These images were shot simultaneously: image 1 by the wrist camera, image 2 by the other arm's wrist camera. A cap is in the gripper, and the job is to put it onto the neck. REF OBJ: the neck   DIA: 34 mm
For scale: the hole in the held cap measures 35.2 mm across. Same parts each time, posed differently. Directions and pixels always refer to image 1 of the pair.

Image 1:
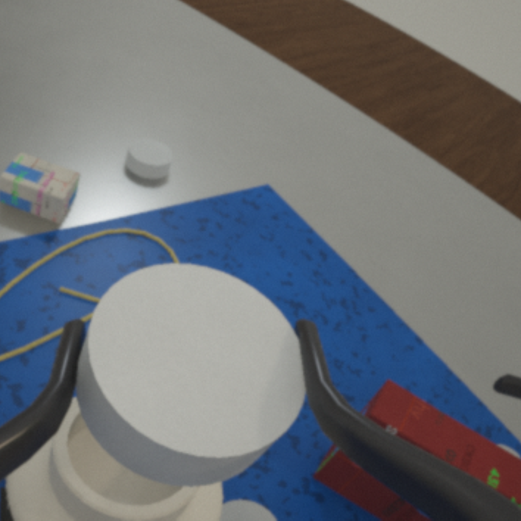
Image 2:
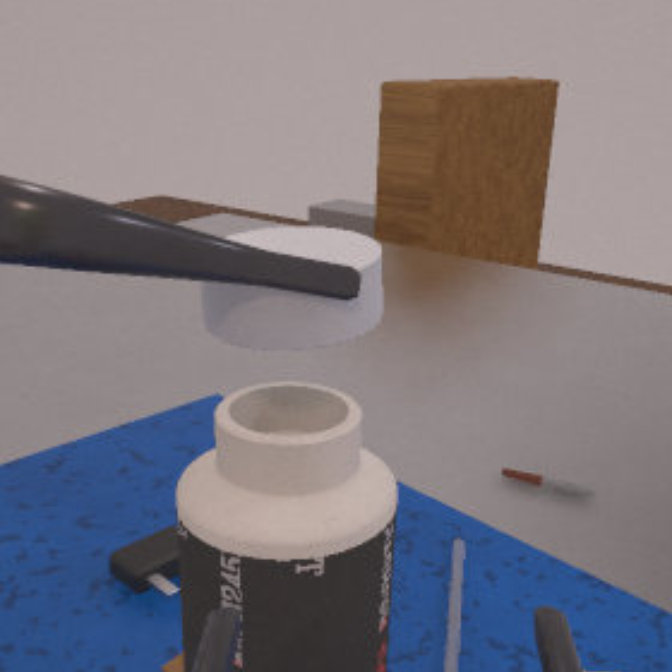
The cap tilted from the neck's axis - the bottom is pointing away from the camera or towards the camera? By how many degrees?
away, 3°
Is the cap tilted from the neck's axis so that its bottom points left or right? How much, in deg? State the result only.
left, 4°
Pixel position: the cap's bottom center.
(178, 390)
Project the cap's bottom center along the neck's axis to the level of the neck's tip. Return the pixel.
(151, 449)
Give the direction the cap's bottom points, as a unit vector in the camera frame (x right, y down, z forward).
[-0.30, 0.75, 0.59]
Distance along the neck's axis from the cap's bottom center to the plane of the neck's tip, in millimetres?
24 mm

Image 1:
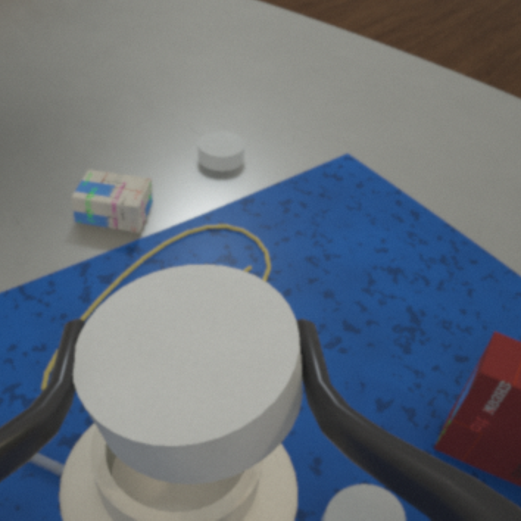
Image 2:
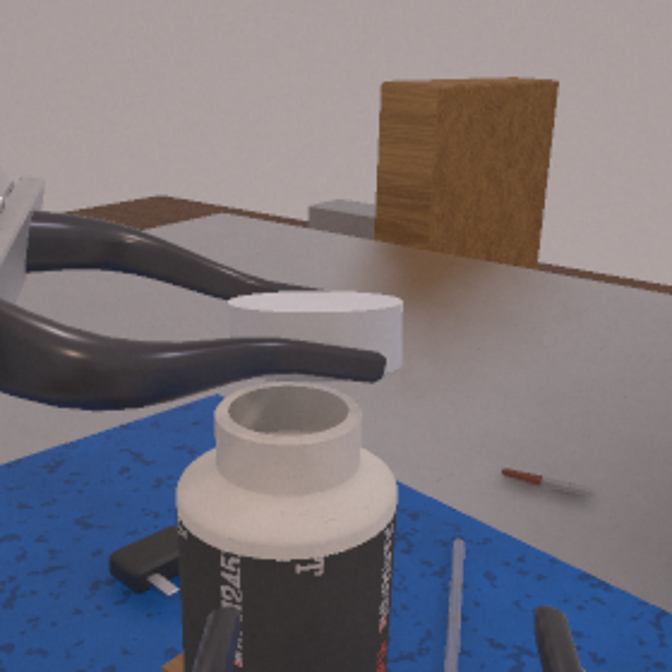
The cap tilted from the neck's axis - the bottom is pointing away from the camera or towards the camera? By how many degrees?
towards, 1°
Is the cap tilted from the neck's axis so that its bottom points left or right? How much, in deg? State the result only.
right, 10°
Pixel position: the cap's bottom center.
(197, 391)
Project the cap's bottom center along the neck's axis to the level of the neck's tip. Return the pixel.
(197, 424)
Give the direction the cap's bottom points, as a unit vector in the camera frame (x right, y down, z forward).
[0.18, 0.82, 0.54]
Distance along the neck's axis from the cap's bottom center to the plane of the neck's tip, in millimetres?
12 mm

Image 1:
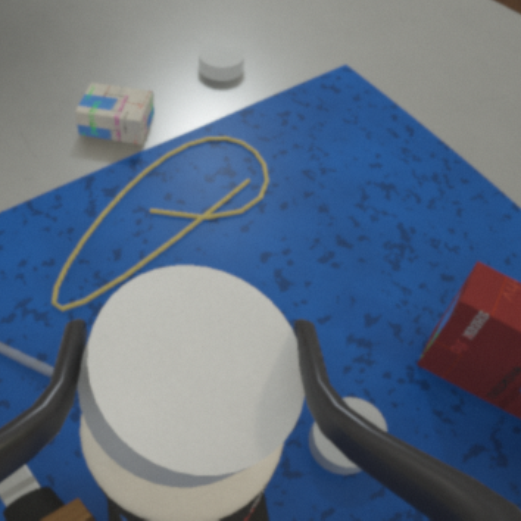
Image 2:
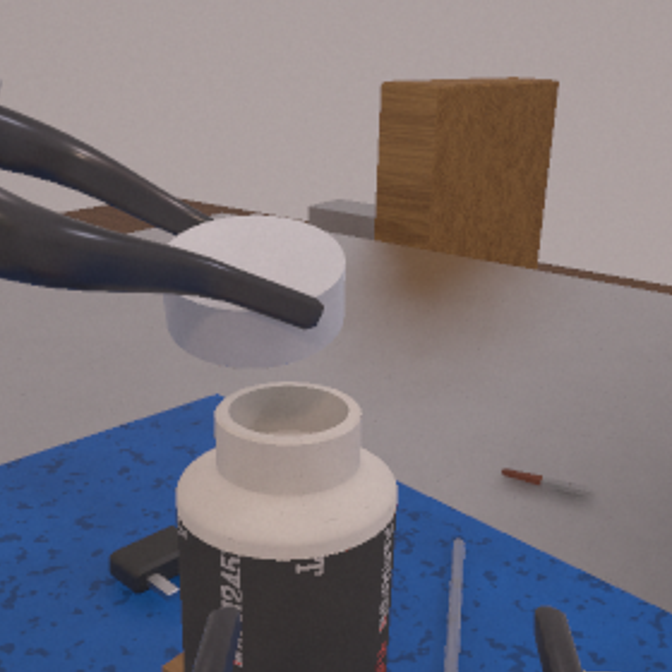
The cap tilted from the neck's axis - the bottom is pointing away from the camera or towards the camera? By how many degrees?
away, 5°
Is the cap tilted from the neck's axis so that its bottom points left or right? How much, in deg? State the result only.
left, 16°
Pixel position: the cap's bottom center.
(179, 389)
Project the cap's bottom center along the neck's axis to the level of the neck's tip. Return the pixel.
(181, 427)
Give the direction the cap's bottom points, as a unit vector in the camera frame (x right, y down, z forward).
[-0.28, 0.63, 0.73]
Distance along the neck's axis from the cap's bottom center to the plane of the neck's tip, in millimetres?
23 mm
